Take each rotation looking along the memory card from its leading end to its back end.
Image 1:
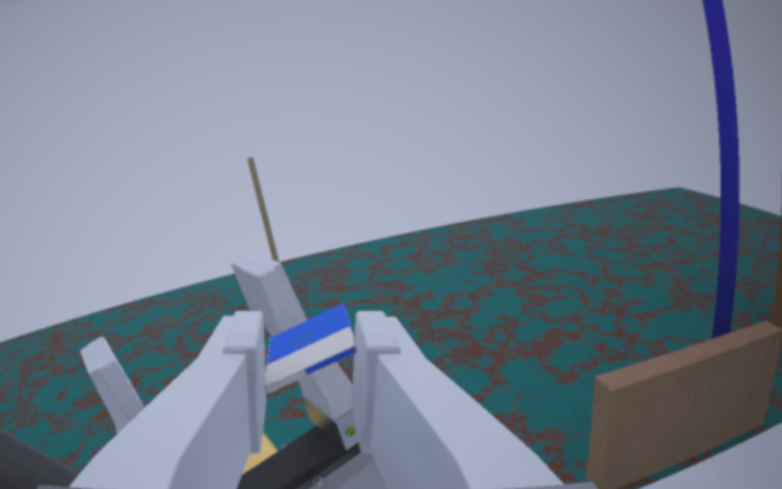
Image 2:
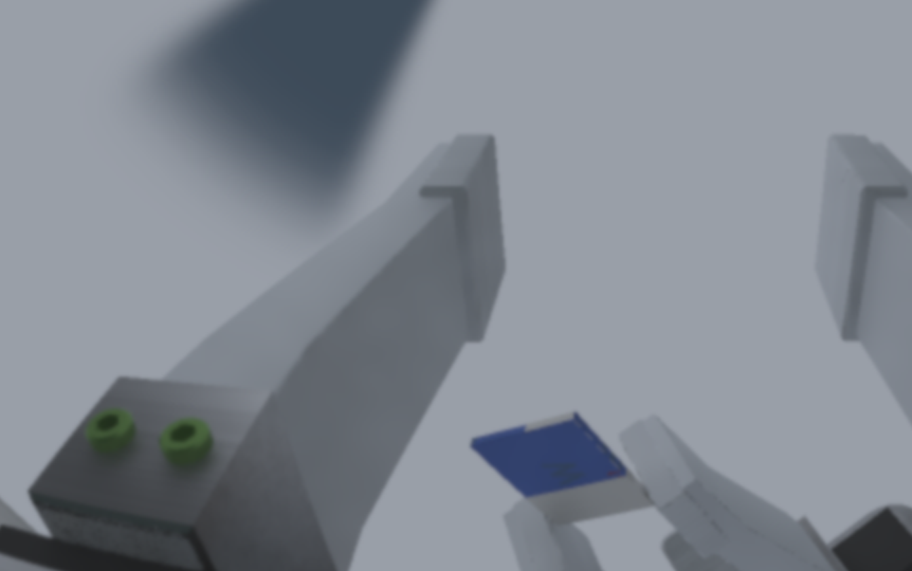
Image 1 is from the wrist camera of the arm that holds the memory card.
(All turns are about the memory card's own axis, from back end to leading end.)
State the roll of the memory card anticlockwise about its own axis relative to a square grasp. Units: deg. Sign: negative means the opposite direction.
-27
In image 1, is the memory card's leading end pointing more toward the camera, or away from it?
away
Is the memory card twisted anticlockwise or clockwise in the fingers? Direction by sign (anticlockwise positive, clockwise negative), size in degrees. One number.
-27
